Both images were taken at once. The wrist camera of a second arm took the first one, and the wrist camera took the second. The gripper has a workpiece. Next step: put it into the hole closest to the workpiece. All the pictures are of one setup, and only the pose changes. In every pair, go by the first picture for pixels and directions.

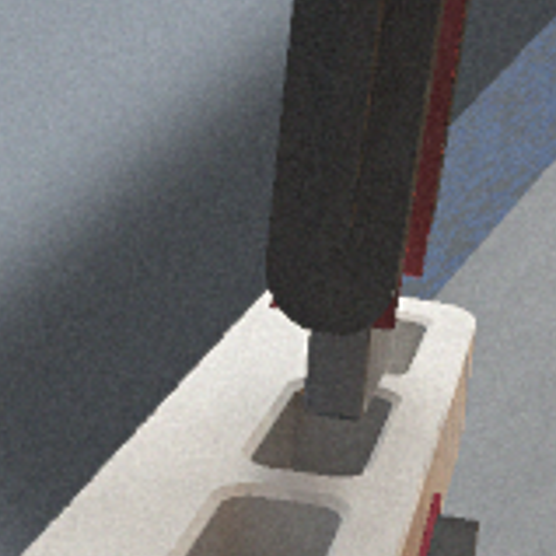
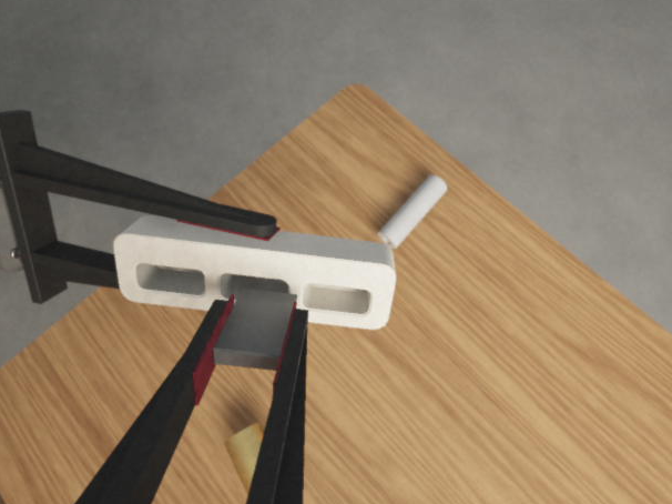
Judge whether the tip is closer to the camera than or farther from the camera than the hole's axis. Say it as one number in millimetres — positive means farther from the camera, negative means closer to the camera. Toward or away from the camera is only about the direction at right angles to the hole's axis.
6.7
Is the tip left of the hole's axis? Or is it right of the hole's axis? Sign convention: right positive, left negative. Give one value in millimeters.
2.1
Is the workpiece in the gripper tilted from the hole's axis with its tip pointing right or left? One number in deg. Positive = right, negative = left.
0.0
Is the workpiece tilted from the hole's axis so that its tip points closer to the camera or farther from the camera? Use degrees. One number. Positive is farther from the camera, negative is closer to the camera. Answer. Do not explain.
0.0
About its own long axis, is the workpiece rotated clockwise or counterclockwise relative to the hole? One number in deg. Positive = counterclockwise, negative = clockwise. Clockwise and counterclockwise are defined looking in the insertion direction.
0.0
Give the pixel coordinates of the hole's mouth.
(326, 422)
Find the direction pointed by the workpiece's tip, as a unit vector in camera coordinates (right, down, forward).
[-0.14, 0.93, 0.34]

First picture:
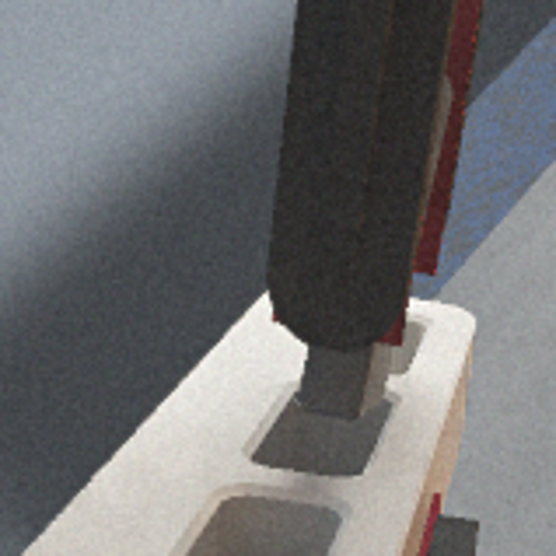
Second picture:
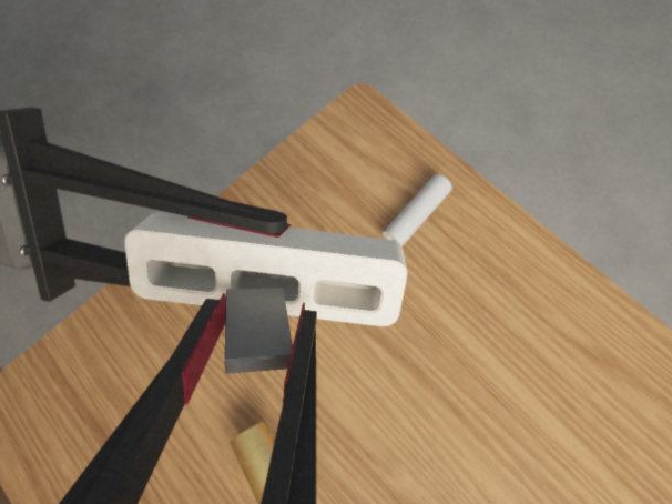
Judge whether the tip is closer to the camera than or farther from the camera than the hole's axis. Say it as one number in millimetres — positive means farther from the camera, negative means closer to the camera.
-3.1
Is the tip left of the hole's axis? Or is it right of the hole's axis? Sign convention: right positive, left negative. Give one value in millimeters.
1.3
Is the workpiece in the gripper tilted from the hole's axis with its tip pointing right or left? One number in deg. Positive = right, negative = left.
-7.3
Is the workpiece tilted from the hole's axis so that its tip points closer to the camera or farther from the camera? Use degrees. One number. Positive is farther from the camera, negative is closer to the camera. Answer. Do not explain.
-14.4
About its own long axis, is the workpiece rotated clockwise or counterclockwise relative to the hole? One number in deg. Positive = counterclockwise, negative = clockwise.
0.0
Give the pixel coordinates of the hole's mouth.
(326, 422)
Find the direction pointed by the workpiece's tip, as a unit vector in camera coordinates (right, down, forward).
[-0.23, 0.97, 0.08]

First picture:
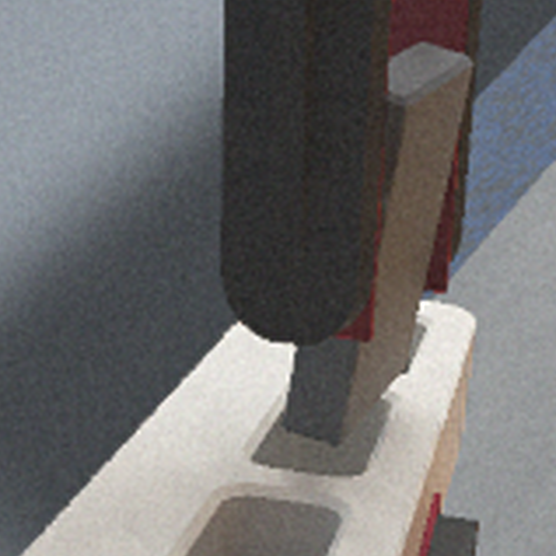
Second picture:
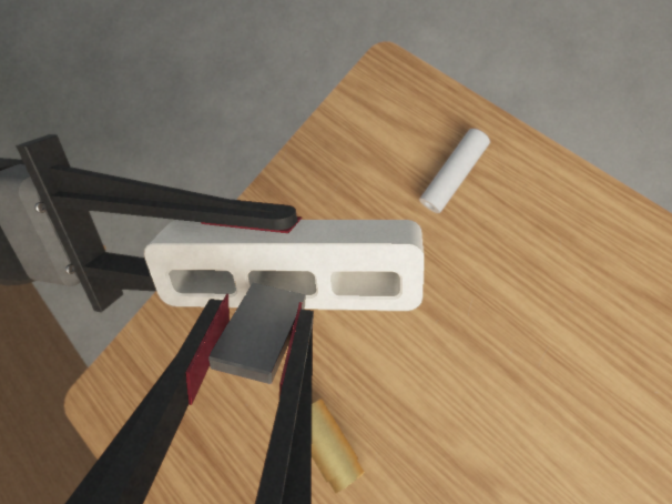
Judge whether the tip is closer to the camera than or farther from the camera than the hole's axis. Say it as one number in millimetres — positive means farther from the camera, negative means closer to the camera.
-0.6
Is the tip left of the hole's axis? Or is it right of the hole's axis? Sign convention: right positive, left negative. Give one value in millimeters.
1.9
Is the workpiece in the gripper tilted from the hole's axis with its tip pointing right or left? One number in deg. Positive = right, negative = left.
-5.0
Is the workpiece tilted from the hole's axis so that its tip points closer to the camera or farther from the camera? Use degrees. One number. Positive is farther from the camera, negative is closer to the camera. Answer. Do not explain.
8.6
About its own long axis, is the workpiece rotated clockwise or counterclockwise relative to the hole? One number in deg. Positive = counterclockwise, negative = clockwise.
-9.6
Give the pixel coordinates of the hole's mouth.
(326, 422)
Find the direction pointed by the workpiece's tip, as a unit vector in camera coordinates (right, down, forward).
[-0.25, 0.85, 0.46]

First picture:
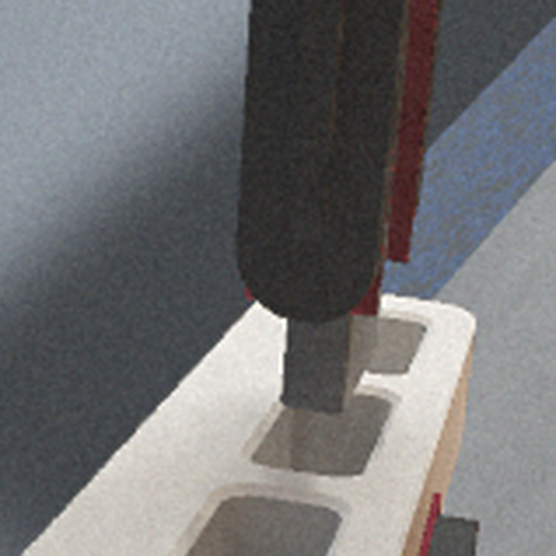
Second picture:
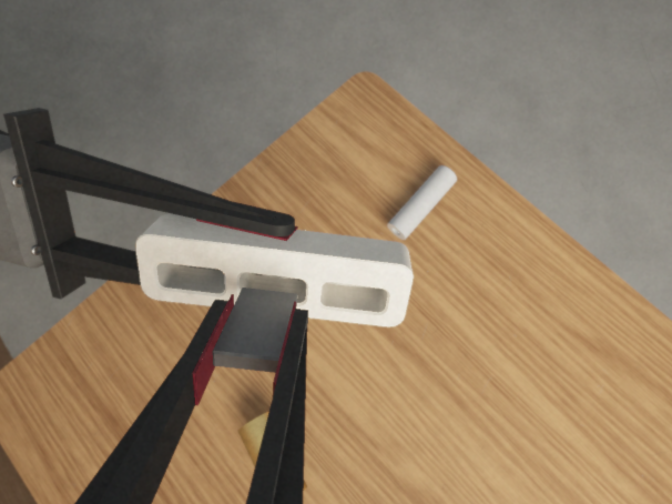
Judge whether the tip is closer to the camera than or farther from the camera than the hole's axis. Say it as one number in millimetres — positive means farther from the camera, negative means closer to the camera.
0.0
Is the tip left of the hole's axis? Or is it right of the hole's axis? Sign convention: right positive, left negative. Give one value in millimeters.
0.0
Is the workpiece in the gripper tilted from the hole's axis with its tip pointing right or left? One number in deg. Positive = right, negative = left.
0.0
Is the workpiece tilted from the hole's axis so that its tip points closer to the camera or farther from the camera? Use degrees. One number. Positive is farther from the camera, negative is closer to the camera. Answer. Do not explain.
0.0
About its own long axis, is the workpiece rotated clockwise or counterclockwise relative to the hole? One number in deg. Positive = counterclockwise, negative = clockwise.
0.0
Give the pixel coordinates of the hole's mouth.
(326, 422)
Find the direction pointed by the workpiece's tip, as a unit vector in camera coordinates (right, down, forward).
[-0.14, 0.93, 0.34]

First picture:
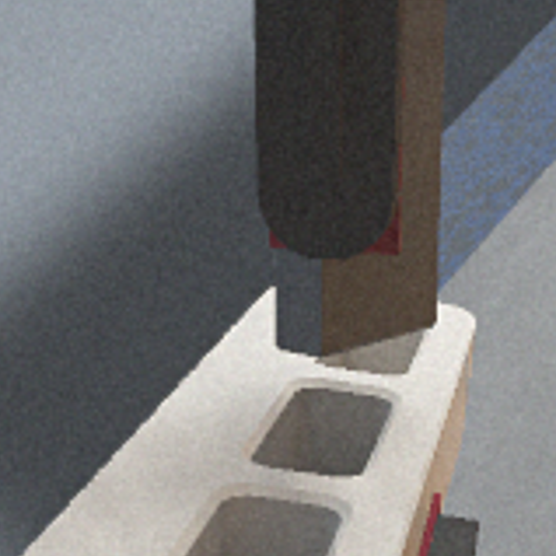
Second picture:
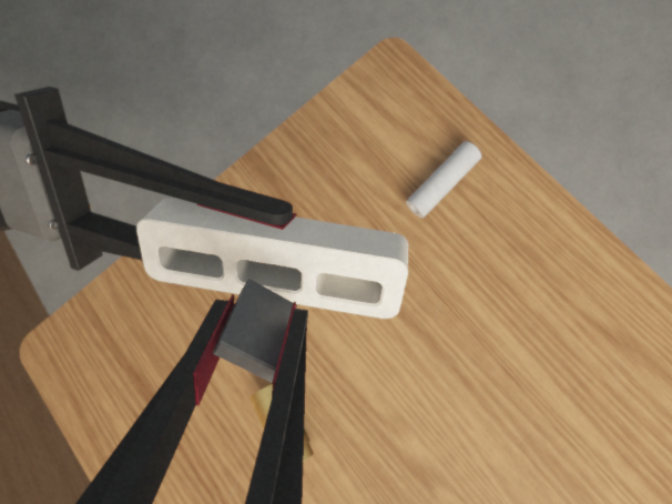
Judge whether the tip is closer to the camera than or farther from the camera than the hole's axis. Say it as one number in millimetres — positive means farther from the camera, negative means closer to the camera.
2.9
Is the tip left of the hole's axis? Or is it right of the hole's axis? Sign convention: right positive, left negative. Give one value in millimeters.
2.7
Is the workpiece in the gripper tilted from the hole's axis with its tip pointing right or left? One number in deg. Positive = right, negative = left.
4.8
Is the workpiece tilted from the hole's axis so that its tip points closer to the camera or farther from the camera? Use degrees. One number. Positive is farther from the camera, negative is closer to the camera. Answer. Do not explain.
-5.3
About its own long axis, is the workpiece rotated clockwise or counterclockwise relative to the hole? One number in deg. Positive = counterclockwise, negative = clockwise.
-27.1
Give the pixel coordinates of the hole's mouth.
(326, 422)
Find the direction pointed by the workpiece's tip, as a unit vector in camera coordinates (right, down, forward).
[-0.05, 0.96, 0.27]

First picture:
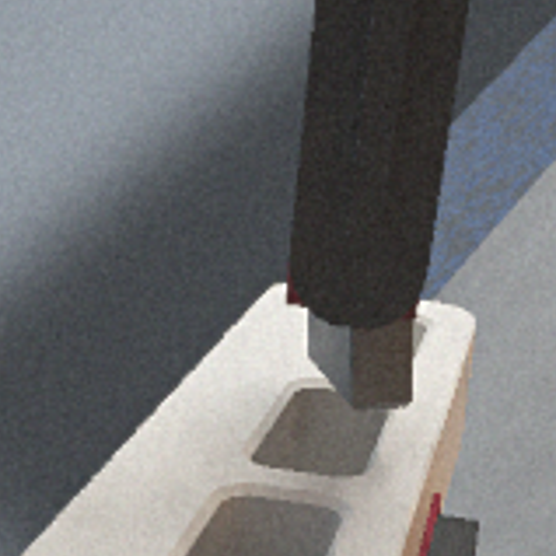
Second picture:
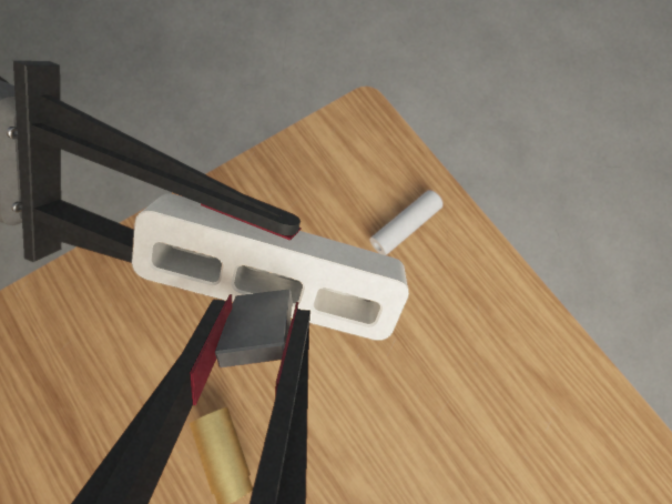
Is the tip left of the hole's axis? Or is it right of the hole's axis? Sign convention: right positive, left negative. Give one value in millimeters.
2.9
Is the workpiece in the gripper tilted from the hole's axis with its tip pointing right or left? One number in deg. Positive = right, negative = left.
5.1
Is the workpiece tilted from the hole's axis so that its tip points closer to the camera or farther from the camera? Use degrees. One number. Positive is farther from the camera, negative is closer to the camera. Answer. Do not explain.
-5.0
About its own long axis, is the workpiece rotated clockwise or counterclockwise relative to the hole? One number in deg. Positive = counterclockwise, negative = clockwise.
22.9
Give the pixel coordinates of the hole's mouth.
(326, 422)
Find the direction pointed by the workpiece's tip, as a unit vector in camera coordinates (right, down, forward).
[-0.05, 0.96, 0.27]
